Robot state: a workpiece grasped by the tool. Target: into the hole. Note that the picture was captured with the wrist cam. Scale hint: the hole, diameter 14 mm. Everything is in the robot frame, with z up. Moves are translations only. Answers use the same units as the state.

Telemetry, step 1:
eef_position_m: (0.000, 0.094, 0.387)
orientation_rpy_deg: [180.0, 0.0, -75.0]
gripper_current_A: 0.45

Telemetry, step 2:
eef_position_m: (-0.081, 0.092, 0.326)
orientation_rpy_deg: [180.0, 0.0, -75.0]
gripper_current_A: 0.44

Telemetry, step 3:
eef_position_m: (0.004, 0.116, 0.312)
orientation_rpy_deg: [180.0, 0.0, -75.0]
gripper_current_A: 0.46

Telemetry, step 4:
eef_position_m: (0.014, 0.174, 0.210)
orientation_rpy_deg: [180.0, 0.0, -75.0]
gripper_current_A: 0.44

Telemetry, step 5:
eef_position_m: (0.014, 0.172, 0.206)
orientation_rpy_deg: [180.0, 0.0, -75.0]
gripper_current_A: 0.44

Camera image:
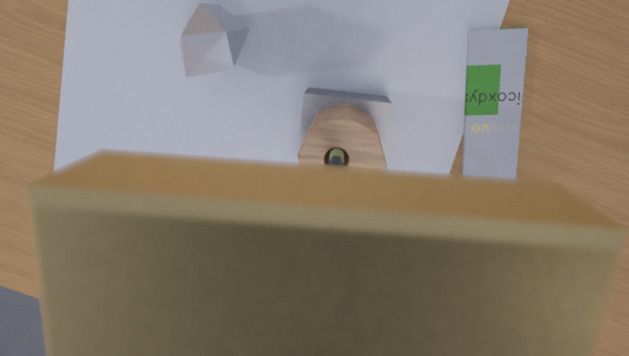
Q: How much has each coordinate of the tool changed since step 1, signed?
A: (0.014, 0.078, -0.181)

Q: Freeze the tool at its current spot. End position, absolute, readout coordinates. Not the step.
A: (0.014, 0.172, 0.206)
